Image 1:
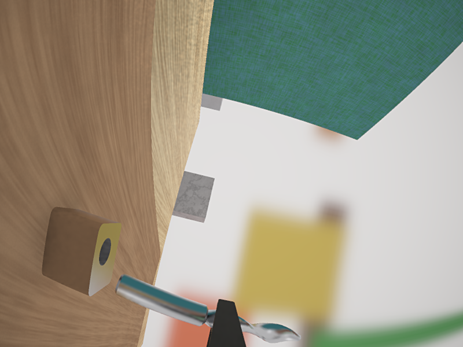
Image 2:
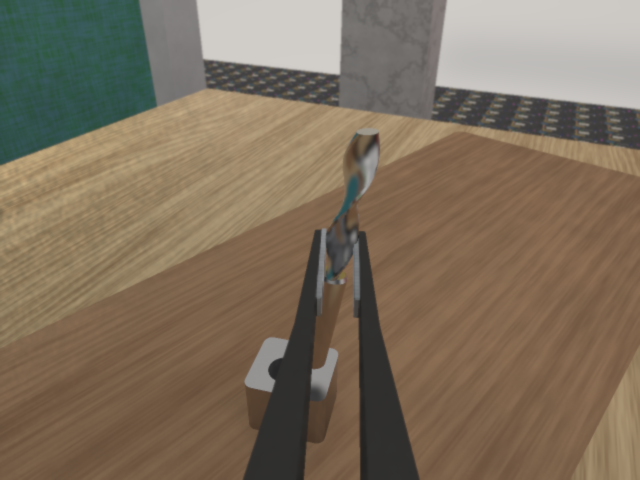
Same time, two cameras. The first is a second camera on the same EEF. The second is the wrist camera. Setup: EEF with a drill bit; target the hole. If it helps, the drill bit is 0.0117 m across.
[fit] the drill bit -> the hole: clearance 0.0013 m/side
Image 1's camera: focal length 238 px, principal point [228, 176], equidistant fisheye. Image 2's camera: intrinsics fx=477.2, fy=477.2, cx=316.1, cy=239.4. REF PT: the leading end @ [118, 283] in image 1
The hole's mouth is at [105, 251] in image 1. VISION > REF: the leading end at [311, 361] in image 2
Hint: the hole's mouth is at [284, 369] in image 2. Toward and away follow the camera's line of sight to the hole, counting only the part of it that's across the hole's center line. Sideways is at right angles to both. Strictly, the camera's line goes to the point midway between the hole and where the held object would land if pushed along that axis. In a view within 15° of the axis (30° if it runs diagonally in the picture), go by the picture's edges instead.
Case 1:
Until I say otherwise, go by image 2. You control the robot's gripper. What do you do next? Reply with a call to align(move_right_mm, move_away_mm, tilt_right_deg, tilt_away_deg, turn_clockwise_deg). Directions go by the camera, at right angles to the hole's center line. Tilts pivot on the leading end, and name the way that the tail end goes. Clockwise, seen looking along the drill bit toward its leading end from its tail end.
align(-11.6, 5.4, -11, -2, 0)
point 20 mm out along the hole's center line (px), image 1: [143, 263]
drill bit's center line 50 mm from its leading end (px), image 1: [214, 319]
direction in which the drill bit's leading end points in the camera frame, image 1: [-0.91, -0.41, -0.13]
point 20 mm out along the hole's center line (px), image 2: [282, 335]
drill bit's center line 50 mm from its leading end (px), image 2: [336, 260]
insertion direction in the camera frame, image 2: [-0.01, 0.85, 0.53]
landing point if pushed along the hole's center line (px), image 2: [311, 378]
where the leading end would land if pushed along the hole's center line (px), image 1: [99, 276]
